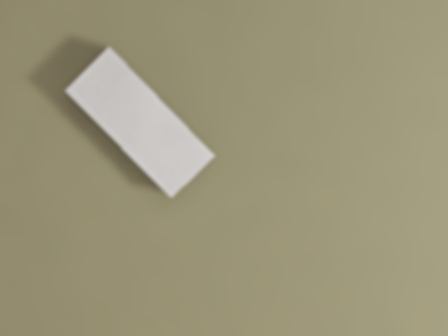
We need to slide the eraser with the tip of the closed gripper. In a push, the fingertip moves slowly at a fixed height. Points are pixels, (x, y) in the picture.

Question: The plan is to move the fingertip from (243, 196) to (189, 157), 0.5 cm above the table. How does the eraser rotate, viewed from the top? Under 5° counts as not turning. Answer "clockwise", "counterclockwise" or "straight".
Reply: straight
